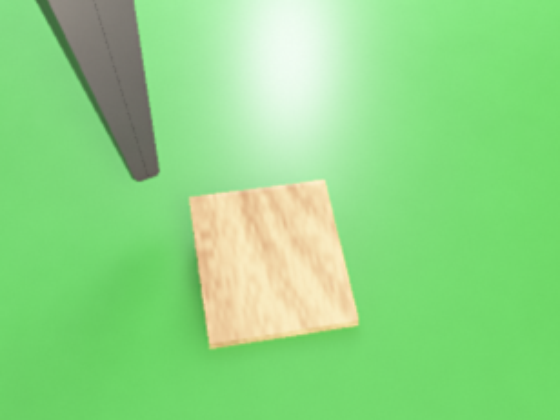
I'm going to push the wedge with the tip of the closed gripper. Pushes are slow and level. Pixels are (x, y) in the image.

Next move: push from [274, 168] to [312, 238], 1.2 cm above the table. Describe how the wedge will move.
It slides, and turns clockwise by about 30° (seen from above).
